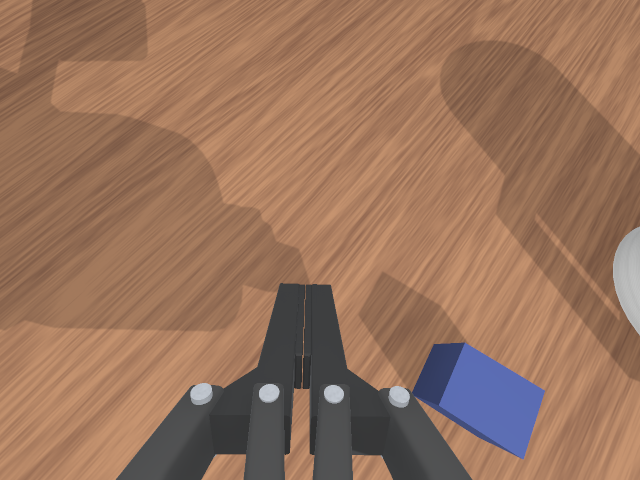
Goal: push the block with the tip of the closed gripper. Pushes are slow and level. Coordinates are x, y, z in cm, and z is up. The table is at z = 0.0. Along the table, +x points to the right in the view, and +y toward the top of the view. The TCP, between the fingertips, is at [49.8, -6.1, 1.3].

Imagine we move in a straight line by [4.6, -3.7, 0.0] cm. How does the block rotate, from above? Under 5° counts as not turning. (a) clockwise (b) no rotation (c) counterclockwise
c

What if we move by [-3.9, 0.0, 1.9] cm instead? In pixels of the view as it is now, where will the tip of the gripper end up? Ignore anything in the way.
[185, 288]

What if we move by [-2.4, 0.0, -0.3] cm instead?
[243, 299]
